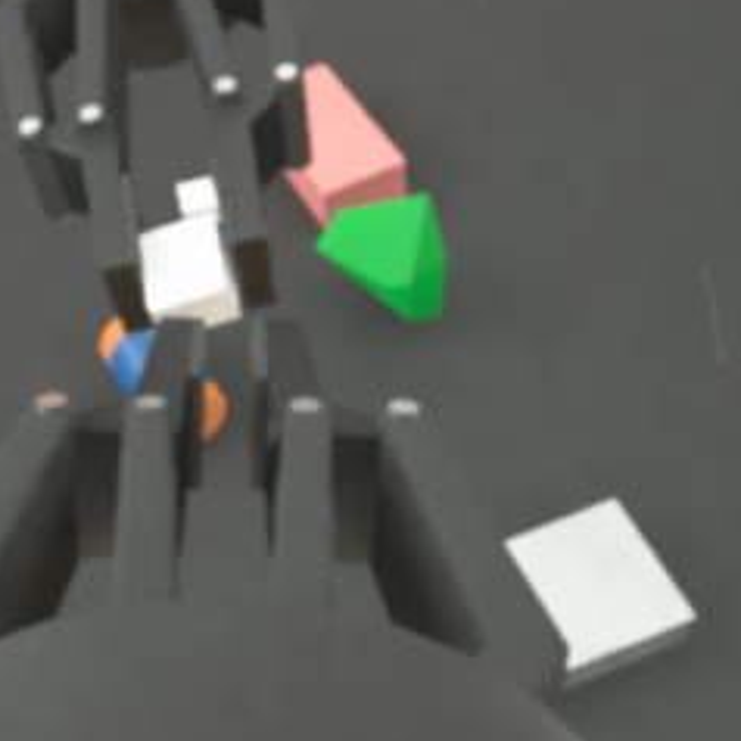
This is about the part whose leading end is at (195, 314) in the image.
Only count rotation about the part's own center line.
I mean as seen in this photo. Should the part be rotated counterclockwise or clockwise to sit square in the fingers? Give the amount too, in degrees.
clockwise, 9.1 degrees
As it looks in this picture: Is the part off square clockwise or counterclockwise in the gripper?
counterclockwise
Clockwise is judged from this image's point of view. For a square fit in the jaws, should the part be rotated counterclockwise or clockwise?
clockwise
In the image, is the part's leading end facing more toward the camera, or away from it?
toward
